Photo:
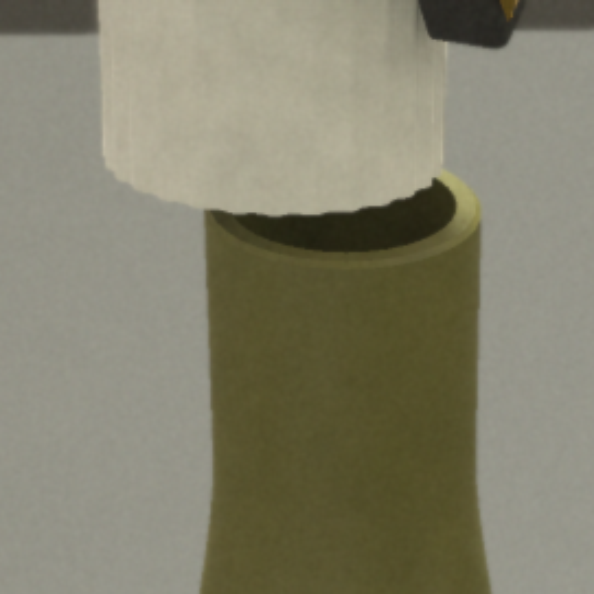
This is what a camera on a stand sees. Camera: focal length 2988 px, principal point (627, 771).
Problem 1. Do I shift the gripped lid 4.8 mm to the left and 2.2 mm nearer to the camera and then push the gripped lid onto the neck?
No. That move goes the wrong way. Swing the gripped lid's top 5° nearer to the camera, pivoting on its lower end. Move the gripped lid 4.8 mm to the right and 2.2 mm nearer to the camera. Then slide it straight on.
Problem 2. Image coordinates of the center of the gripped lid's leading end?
(274, 158)
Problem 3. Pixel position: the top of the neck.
(343, 203)
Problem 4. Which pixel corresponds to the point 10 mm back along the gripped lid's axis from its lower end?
(274, 19)
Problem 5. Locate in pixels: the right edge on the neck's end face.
(481, 203)
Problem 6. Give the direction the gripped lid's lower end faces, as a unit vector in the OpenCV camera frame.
[-0.06, 0.87, 0.50]
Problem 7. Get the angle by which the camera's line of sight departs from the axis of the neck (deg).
65°
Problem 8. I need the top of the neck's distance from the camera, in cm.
21.8 cm
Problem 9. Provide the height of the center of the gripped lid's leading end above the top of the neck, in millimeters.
2.4 mm
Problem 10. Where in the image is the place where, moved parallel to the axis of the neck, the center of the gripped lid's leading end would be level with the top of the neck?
(275, 189)
